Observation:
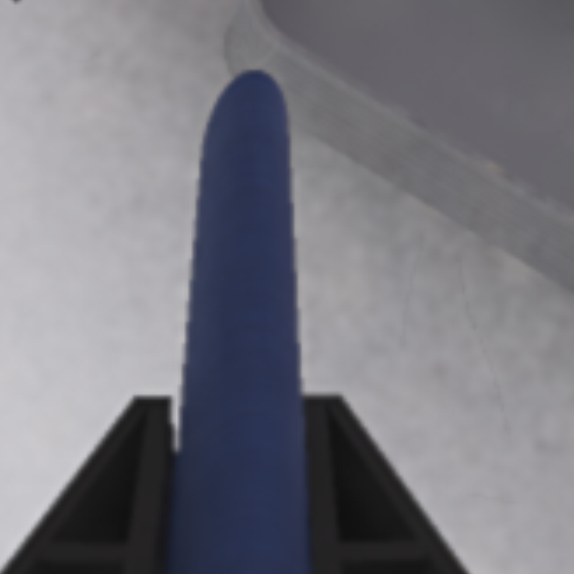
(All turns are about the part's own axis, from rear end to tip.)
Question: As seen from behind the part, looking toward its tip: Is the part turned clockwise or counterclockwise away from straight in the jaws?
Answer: clockwise
